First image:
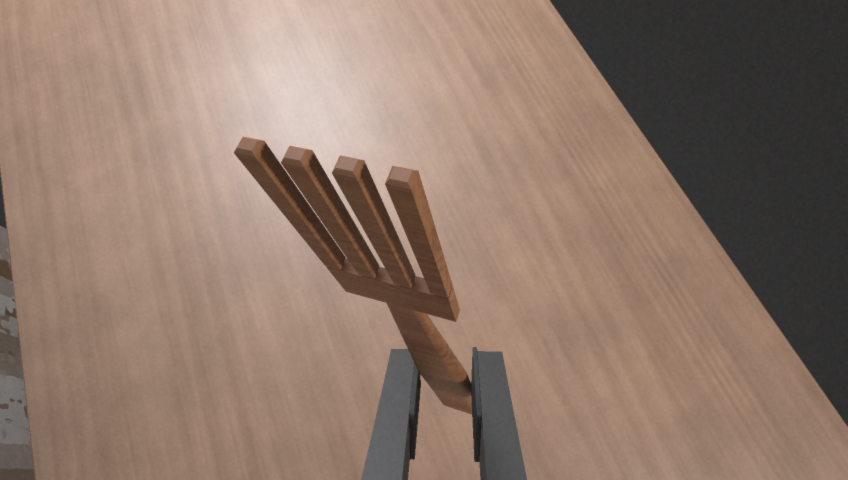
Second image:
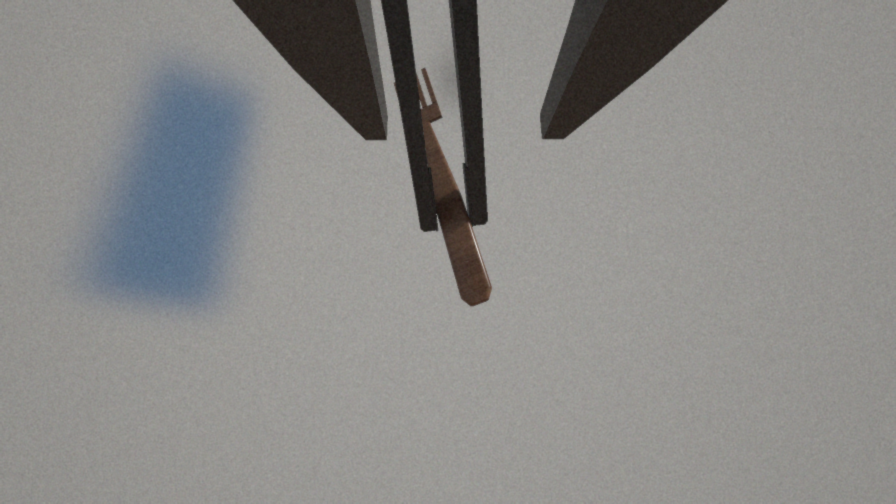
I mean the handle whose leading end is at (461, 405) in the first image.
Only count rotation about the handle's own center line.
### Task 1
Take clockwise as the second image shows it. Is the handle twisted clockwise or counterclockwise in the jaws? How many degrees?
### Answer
17° counterclockwise

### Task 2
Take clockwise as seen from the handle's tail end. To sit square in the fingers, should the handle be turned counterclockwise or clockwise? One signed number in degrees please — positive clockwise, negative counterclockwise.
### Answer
-17

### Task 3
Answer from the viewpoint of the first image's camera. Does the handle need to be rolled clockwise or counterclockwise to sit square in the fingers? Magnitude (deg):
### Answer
17° counterclockwise
